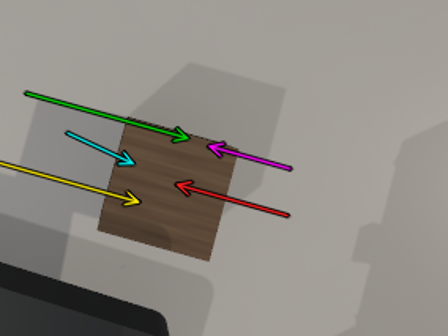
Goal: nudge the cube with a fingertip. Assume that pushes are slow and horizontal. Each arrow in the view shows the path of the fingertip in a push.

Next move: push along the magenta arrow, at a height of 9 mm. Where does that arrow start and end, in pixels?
From (290, 168) to (209, 146)

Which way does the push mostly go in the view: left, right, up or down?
left

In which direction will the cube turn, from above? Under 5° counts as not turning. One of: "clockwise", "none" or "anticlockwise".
anticlockwise
